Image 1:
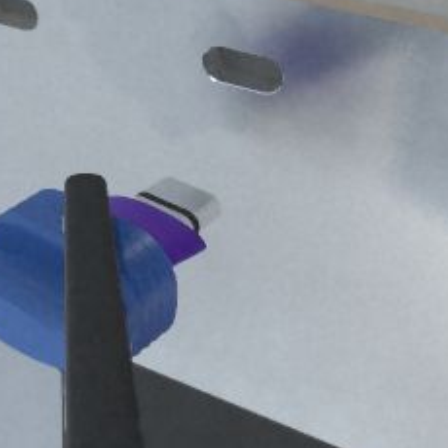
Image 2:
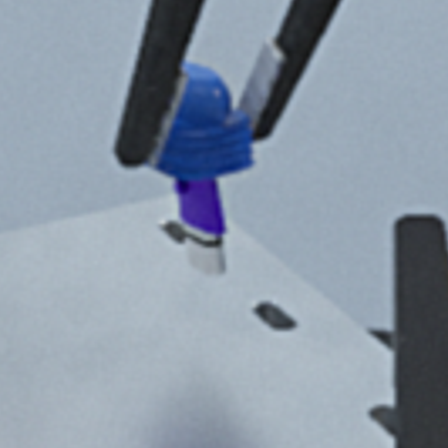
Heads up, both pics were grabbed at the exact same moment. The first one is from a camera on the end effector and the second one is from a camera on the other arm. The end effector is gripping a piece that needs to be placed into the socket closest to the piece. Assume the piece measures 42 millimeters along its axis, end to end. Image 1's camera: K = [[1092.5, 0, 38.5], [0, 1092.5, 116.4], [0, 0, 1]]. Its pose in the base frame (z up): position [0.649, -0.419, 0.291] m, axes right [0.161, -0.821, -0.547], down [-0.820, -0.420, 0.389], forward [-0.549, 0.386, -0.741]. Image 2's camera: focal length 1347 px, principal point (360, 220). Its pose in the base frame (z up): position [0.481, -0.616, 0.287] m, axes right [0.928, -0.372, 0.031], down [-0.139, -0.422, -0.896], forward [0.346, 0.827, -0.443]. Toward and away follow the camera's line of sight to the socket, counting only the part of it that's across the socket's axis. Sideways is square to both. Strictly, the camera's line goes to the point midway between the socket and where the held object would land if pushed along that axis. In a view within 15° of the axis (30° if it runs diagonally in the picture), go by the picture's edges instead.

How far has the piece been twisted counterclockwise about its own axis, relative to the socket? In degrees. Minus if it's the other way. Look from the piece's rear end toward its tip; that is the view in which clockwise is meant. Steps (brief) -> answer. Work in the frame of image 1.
Across its tip, its midline runs from (162, 184) to (221, 210)
Matched to the socket, that would run from (162, 184) to (221, 210)
So it's rolled about 0°
Answer: 0
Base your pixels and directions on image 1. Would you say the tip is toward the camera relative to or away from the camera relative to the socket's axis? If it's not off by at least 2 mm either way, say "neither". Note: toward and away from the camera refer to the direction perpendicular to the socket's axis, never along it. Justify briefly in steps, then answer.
Image 1: tip at (191, 197), socket at (241, 70)
Image 2: tip at (207, 267), socket at (274, 316)
Let g be the gap along the axis, d the offset away from image 1's camera, and s the offset downward in image 1
s ≈ 9.3 mm
In image 1 it looks 19.3 mm out along the axis: 0.54 g + 0.84 d - 0.04 s = 19.3
In image 2 it looks 10.1 mm out along the axis: 0.86 g + 0.05 d - 0.5 s = 10.1
Solving: g = 16.4 mm, d = 12.9 mm
Answer: away
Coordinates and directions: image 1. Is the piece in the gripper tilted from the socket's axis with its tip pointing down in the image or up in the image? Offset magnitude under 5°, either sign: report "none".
down
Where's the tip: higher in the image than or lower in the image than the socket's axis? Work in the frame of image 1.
lower
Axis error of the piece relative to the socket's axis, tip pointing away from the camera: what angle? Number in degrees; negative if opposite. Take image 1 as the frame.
-6
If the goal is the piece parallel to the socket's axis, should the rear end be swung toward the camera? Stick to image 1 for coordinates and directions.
yes
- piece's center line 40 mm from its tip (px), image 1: (20, 315)
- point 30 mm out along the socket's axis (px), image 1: (156, 144)
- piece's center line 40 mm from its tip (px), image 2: (186, 80)
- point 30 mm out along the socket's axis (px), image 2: (274, 192)
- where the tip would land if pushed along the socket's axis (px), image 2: (208, 334)
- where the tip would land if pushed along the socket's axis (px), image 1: (233, 154)
